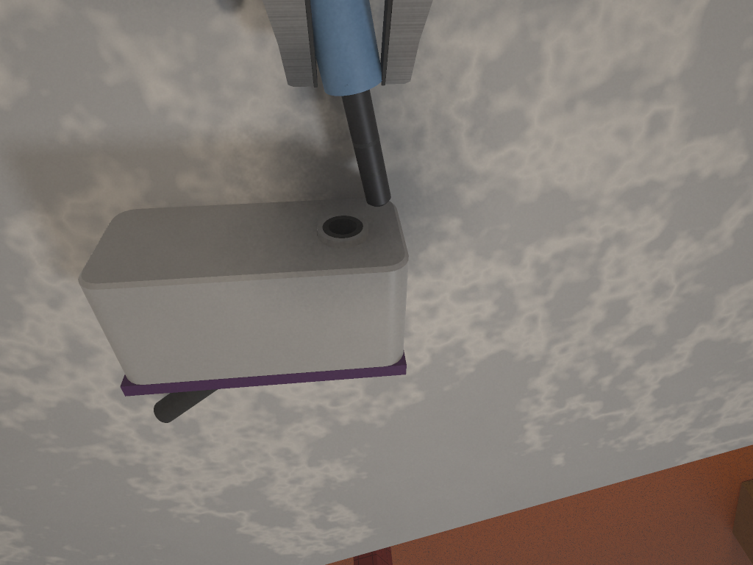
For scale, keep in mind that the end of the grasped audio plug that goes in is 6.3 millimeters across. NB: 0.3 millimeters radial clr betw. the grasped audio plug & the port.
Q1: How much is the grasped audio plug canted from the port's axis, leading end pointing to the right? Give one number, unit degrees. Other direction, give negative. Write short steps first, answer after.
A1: Leading end at (379, 201)
30 mm back along its center line: (353, 83)
If it were straight, that would be at (380, 80)
The difference has a component of 26.9 px to the left
At about 4.66 px/mm, that's 26.9 / 4.66 = 5.8 mm
Its back end leans asin(5.8 / 30) = 11° that way, so its leading end points to the right
Answer: 11
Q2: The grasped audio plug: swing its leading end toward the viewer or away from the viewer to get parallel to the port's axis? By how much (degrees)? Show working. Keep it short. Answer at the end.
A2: If it were straight, the grasped audio plug would be seen about 59° from end-on
It's seen about 59° from end-on
Its back end leans 59 - 59 = 0°
Answer: 0°
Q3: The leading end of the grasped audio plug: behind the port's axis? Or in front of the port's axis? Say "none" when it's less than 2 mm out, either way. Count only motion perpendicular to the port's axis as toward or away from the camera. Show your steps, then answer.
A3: Leading end at (379, 201), port at (342, 226)
Gap along the axis ≈ 3.0 mm
Pushed straight in, it lands at (379, 212)
Its miss has a component of 14.0 px away from the viewer
Scale that way ≈ 2.15 px/mm
Offset = 14.0 / 2.15 = 6.5 mm
Answer: Behind
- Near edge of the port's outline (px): (342, 234)
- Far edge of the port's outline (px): (343, 218)
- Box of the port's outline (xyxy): [328, 218, 356, 234]
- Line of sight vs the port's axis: 57°
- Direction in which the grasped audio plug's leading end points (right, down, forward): [0.19, 0.74, 0.65]
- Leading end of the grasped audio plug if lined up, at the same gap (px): (342, 216)
